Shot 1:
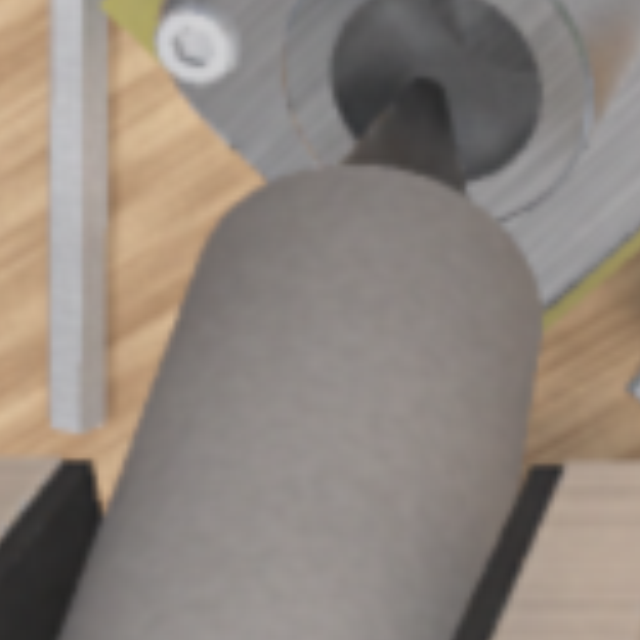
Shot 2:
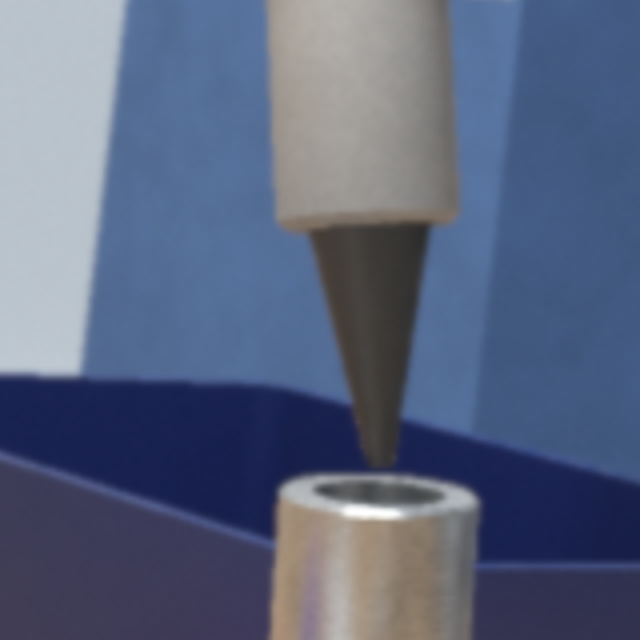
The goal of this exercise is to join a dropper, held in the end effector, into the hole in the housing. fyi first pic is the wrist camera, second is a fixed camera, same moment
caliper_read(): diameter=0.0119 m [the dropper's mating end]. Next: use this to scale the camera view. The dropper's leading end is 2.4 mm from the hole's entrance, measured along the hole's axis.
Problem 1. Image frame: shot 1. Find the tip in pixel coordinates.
[425, 95]
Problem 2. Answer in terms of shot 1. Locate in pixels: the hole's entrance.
[436, 85]
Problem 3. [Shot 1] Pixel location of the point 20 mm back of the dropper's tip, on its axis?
[379, 276]
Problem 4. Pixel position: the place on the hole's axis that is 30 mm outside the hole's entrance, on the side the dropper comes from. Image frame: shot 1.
[284, 273]
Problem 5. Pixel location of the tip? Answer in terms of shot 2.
[381, 467]
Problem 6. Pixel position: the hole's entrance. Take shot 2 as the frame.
[379, 493]
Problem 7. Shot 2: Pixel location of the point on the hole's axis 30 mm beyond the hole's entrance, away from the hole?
[398, 174]
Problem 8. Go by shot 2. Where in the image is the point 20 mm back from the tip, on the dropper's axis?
[370, 253]
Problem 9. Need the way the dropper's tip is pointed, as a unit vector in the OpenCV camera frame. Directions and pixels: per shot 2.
[0.06, 0.98, -0.17]
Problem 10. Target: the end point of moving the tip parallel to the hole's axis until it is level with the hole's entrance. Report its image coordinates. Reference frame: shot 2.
[379, 493]
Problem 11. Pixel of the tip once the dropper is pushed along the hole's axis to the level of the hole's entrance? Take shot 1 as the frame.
[435, 82]
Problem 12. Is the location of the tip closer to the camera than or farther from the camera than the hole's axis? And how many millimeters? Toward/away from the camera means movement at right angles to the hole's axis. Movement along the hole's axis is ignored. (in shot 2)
0.2 mm closer
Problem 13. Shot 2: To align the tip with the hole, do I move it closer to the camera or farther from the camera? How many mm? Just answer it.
0.2 mm farther
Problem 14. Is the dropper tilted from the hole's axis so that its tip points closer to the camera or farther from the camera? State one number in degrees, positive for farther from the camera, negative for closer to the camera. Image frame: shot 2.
-10
